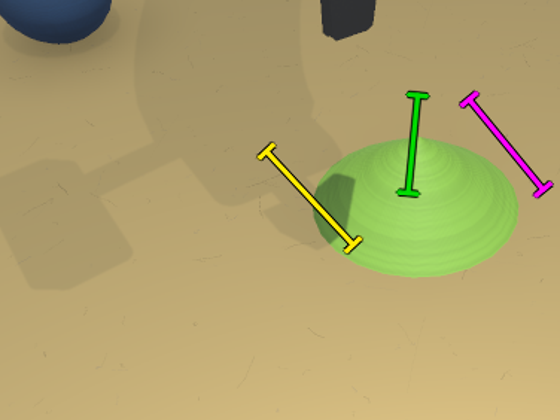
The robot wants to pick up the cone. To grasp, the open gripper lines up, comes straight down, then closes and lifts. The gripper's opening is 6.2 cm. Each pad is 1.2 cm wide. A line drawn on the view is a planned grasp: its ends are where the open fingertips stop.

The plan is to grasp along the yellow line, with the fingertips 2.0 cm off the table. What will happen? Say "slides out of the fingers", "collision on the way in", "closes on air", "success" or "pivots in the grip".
closes on air
